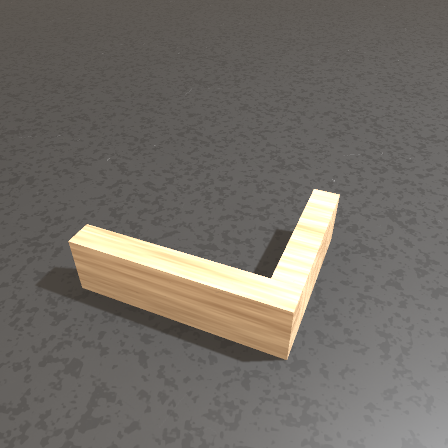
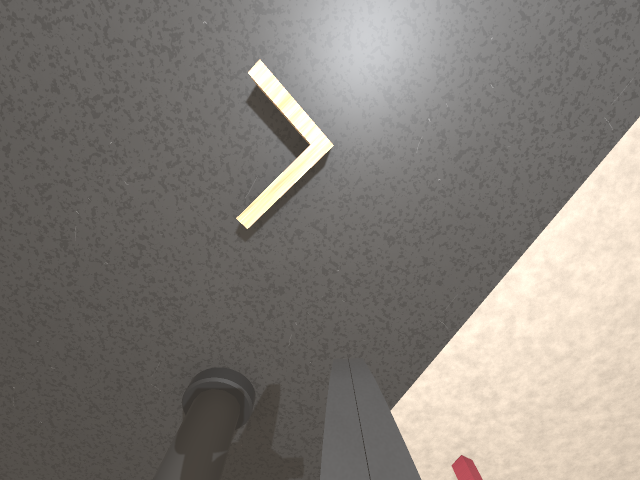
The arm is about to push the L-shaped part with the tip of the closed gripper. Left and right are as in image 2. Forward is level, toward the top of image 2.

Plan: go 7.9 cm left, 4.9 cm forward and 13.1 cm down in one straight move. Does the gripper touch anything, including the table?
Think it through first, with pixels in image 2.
Path of the gripper's tip: (347, 363) to (230, 194)
Height above the table: 20.3 cm to 7.2 cm
Nothing is in the way.
Answer: No.
